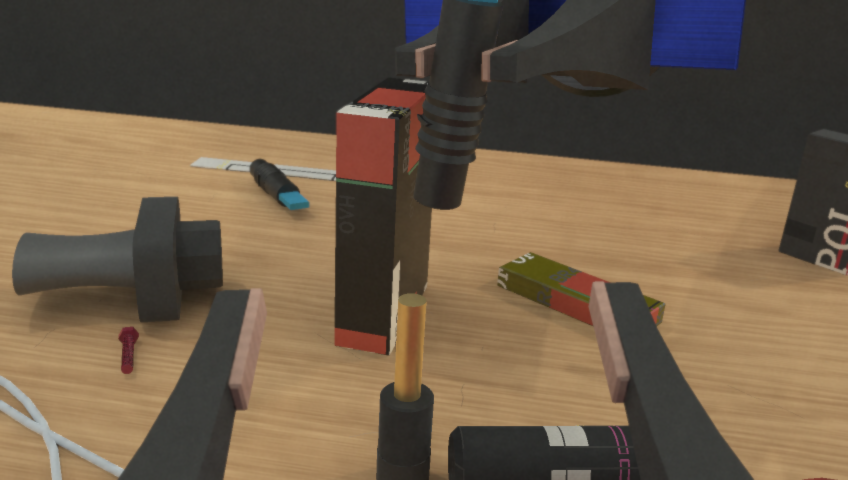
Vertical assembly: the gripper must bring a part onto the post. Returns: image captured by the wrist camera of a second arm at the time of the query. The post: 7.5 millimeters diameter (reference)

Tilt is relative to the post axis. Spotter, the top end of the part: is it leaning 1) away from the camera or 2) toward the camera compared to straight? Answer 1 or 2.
2

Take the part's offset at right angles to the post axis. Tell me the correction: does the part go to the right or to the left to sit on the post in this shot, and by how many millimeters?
To the left, 4.8 millimeters

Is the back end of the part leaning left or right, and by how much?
Right, 6.0°
